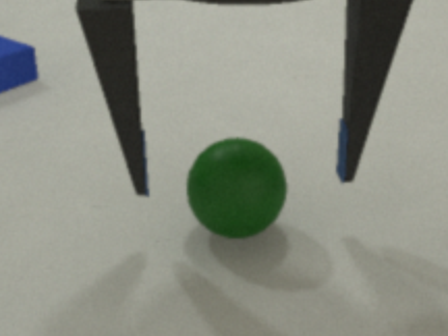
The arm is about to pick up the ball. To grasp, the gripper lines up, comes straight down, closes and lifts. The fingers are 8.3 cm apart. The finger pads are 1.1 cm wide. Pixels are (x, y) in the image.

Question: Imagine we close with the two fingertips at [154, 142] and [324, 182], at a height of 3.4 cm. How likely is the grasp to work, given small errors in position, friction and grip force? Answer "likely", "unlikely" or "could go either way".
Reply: could go either way
